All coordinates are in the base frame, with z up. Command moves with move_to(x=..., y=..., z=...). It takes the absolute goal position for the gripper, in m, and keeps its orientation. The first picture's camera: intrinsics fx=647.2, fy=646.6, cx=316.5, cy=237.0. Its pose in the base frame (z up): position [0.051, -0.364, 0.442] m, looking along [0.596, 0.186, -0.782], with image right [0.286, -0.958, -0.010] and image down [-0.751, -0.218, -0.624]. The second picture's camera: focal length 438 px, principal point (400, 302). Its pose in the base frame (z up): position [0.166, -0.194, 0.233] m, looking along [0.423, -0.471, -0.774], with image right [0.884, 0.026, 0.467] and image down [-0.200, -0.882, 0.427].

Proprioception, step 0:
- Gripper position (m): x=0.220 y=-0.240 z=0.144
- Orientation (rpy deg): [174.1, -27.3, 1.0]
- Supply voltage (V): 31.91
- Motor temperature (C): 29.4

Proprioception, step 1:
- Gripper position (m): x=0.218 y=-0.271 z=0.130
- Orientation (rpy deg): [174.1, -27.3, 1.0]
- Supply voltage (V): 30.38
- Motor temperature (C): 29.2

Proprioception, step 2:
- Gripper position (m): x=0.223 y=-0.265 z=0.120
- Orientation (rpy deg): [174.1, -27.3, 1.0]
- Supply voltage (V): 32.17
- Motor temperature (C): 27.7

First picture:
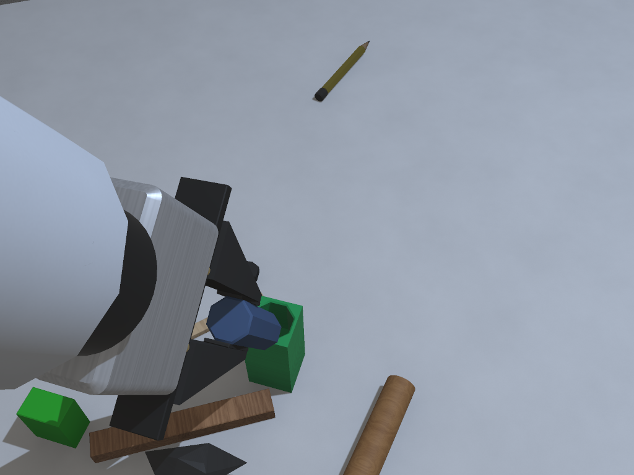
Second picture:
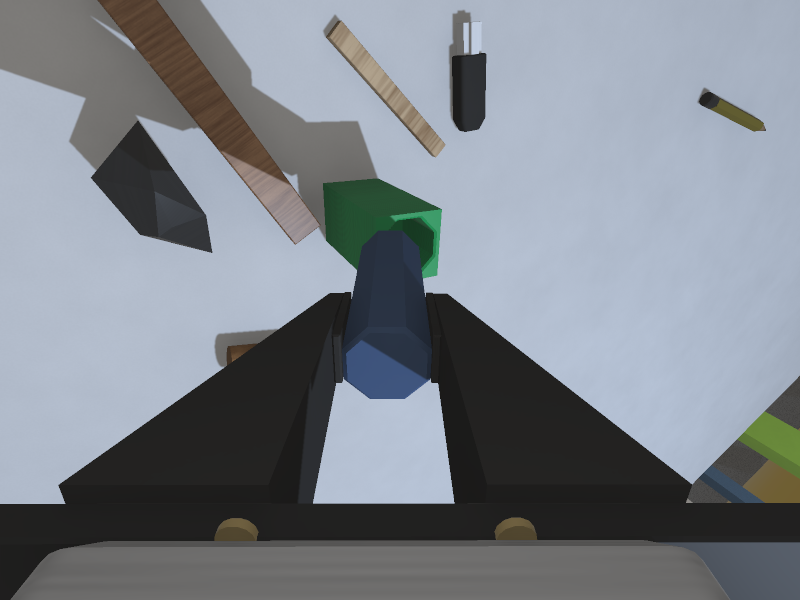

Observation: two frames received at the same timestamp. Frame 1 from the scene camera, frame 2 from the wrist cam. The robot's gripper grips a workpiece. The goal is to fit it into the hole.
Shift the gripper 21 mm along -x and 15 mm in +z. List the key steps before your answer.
Now at x=0.223 y=-0.265 z=0.120
Move by x=-0.021 y=0.000 z=0.015
x: 0.223 - 0.021 = 0.202
y: -0.265 + 0.000 = -0.265
z: 0.120 + 0.015 = 0.135
=> move_to(x=0.202, y=-0.265, z=0.135)
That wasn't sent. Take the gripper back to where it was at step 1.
move_to(x=0.218, y=-0.271, z=0.130)
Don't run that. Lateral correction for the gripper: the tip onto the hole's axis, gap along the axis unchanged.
move_to(x=0.236, y=-0.266, z=0.120)
